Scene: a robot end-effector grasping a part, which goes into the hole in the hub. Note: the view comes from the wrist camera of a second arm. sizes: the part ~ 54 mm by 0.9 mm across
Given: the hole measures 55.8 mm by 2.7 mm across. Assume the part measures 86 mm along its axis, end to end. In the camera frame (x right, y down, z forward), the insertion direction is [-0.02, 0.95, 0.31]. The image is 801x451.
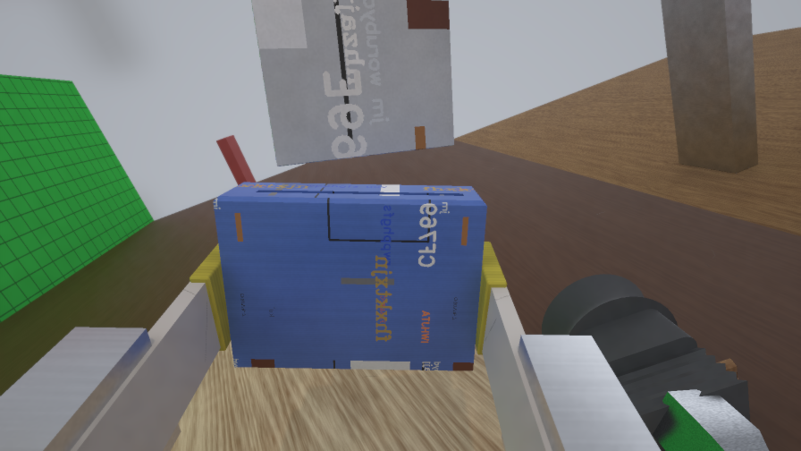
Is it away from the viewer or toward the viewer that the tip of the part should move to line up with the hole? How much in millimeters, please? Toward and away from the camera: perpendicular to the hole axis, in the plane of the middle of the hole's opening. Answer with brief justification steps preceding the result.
Tip at (373, 155), hole at (360, 192)
Gap along the axis ≈ 8.9 mm
Pushed straight in, it lands at (373, 185)
Its miss has a component of 7.3 px away from the viewer
Scale that way ≈ 0.78 px/mm
Offset = 7.3 / 0.78 = 9.4 mm
=> toward, 9.4 mm

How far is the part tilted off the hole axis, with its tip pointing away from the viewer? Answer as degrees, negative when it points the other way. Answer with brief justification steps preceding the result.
If it were straight, the part would be seen about 82° from end-on
It's seen about 85° from end-on
Its back end leans 85 - 82 = 3° away from the viewer, so its tip points toward the viewer
=> -3

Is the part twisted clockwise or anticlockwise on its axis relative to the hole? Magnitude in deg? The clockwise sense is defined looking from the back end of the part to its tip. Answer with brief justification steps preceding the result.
Across its tip, its midline runs from (282, 165) to (449, 145)
Matched to the hole, that would run from (285, 161) to (462, 148)
So it's rolled about 25° anticlockwise
=> anticlockwise, 25°

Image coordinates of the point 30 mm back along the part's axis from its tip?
(362, 41)

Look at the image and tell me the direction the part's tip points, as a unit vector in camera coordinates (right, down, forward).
[0.07, 0.96, 0.27]

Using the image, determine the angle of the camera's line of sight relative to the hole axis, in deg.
77°

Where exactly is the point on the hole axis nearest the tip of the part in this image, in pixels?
(360, 160)

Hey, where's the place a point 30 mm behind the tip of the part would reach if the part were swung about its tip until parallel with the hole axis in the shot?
(372, 41)

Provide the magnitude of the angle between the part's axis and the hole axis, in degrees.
6°
